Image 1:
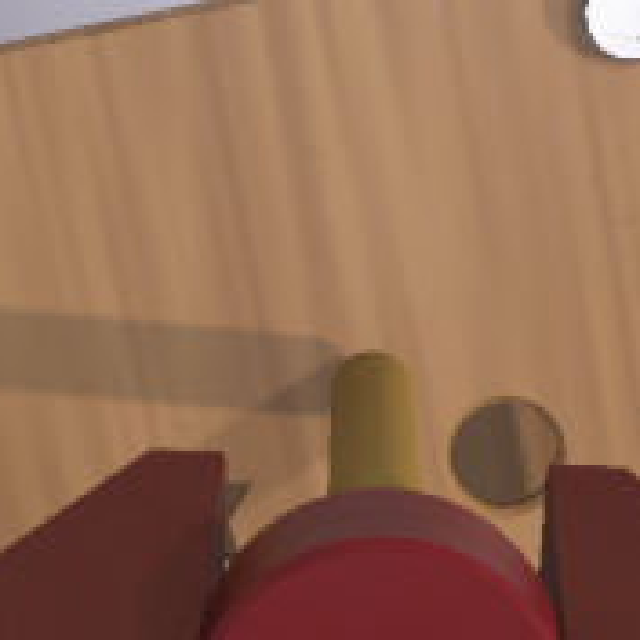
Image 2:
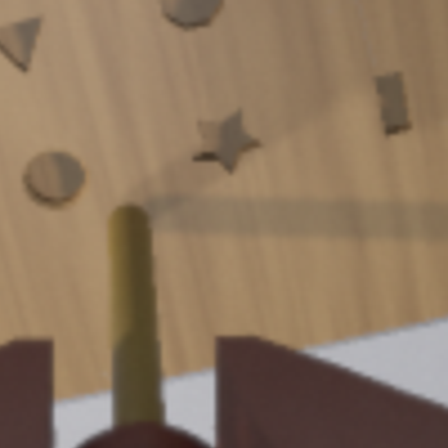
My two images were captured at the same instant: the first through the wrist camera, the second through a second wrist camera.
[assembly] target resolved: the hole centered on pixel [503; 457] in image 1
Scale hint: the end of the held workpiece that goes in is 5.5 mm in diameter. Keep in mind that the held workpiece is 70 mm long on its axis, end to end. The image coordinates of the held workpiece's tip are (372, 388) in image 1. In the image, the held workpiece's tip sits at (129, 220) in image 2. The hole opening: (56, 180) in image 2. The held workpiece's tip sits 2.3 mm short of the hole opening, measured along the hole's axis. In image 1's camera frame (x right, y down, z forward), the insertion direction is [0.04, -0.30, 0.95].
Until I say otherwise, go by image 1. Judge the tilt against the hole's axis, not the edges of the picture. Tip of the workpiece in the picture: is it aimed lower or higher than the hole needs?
higher
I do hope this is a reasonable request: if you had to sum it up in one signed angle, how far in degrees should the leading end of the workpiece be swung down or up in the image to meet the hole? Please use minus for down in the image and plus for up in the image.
-2°
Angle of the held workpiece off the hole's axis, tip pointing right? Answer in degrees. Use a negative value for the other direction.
-1
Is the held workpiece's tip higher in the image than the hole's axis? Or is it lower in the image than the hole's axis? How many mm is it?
5 mm higher
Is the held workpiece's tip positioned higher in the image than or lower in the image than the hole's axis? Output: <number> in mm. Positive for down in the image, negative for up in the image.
-5
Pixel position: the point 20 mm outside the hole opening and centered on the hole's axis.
(515, 523)
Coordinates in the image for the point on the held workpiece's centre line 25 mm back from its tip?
(374, 479)
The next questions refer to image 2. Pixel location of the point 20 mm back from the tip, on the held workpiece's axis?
(133, 295)
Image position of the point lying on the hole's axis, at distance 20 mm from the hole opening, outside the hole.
(56, 255)
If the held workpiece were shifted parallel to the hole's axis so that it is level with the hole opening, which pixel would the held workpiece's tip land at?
(128, 212)
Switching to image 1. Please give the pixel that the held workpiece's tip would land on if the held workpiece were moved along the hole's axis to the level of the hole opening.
(372, 382)
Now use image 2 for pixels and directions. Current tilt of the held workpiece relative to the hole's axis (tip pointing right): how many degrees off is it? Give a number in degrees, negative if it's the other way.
1
